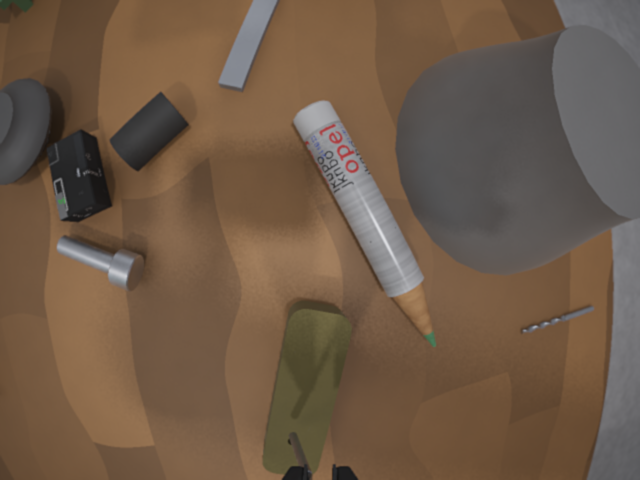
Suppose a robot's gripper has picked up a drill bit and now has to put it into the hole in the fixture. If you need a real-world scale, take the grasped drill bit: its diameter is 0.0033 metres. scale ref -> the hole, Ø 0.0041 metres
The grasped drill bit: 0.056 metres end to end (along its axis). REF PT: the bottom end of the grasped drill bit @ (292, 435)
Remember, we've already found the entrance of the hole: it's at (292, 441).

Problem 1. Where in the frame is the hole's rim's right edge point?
(297, 441)
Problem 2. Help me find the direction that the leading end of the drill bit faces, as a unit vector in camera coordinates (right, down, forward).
[-0.25, -0.02, 0.97]
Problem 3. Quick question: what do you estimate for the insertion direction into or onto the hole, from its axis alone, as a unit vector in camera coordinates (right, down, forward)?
[-0.09, -0.01, 1.00]
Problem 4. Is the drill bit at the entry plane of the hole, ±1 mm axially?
no
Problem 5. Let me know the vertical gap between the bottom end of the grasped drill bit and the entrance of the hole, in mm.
7.4
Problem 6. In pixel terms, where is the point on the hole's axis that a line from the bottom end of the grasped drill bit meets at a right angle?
(293, 451)
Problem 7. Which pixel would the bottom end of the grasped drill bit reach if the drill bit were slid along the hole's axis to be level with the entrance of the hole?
(292, 425)
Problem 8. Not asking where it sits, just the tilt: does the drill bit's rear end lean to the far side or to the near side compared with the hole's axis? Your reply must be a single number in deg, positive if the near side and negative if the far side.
-0.8
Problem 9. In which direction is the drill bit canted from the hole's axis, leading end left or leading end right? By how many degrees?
9.0 deg left
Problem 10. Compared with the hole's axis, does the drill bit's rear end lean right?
yes
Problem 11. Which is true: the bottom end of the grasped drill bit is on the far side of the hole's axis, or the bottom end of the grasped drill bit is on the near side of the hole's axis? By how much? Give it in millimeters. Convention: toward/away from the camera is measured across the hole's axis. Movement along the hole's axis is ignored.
7.8 mm to the near side
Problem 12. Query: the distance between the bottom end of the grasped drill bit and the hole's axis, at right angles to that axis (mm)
7.8
